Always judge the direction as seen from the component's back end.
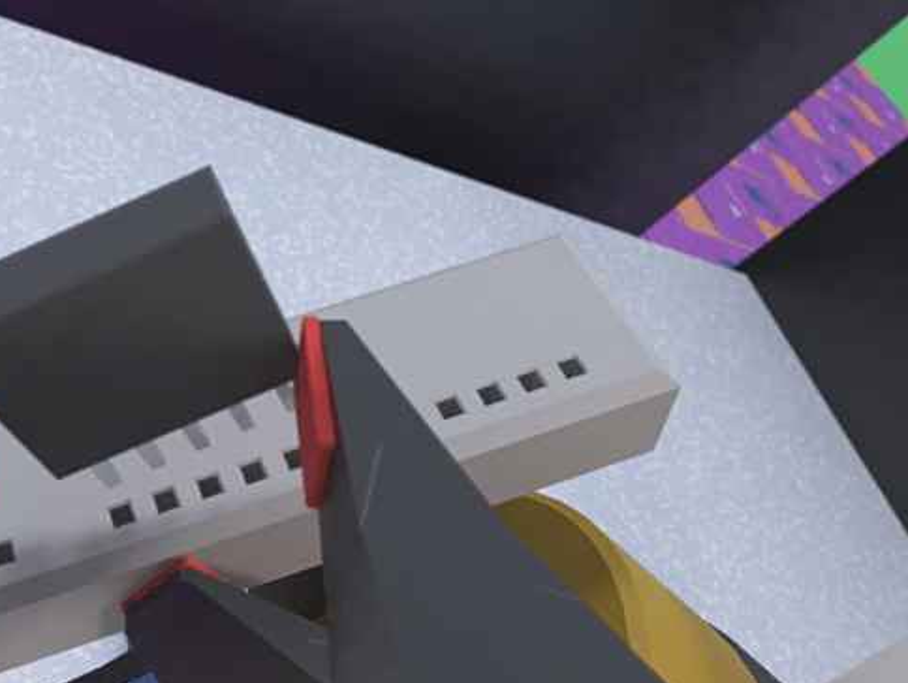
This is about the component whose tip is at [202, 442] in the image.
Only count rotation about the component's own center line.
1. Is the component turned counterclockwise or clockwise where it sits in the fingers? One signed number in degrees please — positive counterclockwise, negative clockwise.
15
